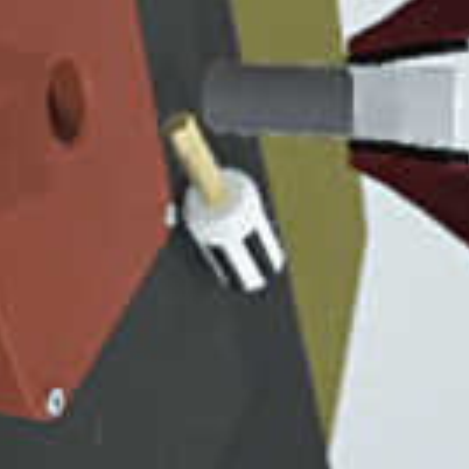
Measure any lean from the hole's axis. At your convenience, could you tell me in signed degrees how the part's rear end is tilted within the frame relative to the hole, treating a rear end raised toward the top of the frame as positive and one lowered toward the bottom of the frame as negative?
-3°
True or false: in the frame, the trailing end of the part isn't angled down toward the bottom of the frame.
False
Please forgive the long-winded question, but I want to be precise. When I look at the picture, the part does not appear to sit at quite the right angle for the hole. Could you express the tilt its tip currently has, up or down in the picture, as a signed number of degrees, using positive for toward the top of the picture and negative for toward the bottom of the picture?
+3°
